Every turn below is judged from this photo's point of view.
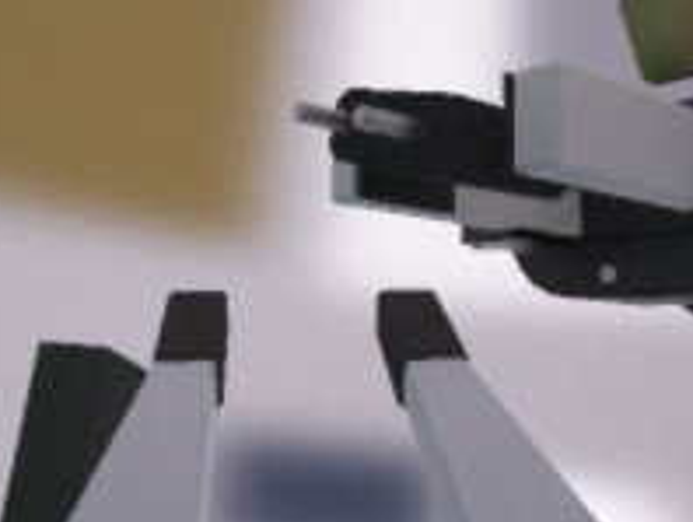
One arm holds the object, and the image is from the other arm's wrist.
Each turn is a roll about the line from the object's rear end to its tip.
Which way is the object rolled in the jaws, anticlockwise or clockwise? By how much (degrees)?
Clockwise, 15°
